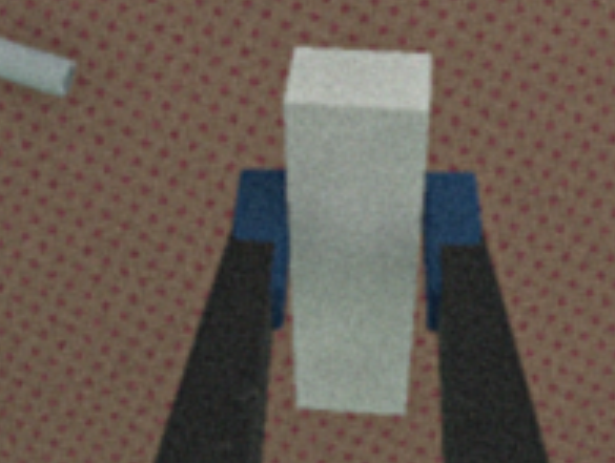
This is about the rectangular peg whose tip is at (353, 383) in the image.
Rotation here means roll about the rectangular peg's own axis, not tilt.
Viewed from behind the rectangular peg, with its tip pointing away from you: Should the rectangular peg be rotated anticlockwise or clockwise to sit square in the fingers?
Anticlockwise
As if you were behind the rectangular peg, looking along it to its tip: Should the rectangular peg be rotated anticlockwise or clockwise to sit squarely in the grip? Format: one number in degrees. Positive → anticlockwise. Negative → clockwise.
4
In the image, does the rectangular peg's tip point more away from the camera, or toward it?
Away
